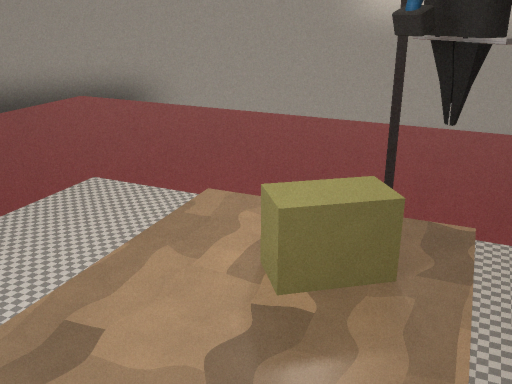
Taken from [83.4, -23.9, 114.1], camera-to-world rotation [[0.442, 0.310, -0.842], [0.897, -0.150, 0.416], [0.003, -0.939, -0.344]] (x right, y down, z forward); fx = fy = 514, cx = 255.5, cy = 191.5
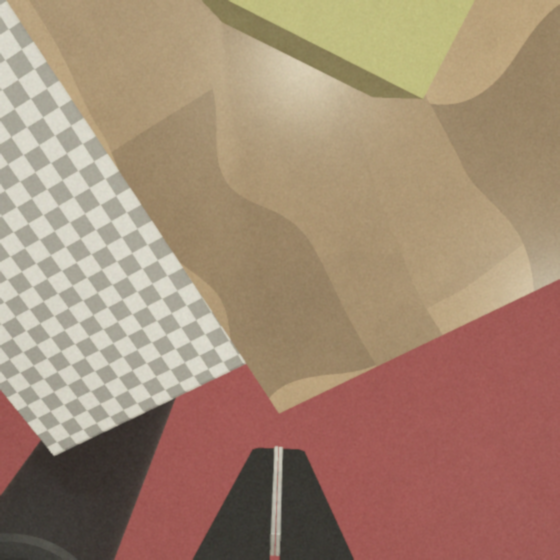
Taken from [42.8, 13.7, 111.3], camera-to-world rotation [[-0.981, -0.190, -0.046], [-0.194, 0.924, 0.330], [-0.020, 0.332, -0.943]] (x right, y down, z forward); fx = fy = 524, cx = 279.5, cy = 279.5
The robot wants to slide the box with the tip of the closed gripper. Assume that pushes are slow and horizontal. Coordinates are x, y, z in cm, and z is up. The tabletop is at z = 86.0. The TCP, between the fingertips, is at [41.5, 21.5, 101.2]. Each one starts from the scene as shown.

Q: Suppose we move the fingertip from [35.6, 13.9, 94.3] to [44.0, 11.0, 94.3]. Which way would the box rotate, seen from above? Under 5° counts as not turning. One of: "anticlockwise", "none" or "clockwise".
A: clockwise

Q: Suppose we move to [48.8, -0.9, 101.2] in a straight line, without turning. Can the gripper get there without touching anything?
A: Yes

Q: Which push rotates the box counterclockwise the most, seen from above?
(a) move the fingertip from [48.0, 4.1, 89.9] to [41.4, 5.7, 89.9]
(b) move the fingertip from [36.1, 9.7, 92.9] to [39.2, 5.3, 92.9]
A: (b)
